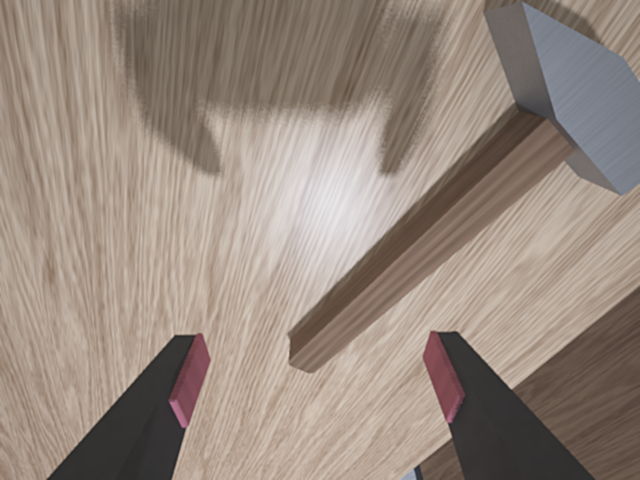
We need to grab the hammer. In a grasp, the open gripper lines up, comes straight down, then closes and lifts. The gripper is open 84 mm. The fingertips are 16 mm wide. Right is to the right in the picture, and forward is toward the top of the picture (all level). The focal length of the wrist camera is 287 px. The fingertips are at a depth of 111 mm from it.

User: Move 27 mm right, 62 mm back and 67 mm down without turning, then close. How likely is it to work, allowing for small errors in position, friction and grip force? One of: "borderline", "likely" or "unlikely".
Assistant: unlikely

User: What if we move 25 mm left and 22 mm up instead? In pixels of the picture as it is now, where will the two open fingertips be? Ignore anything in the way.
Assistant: [106, 408] and [372, 403]

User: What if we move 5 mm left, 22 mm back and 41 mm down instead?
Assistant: [229, 309] and [383, 307]

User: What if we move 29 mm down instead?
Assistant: [226, 293] and [405, 292]

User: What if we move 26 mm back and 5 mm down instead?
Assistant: [223, 374] and [410, 371]

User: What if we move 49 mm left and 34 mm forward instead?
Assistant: [28, 280] and [294, 277]

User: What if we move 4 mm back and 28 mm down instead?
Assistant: [227, 302] and [404, 300]

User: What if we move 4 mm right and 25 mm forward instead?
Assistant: [203, 298] and [450, 296]

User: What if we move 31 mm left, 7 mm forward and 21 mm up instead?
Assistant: [78, 390] and [352, 386]
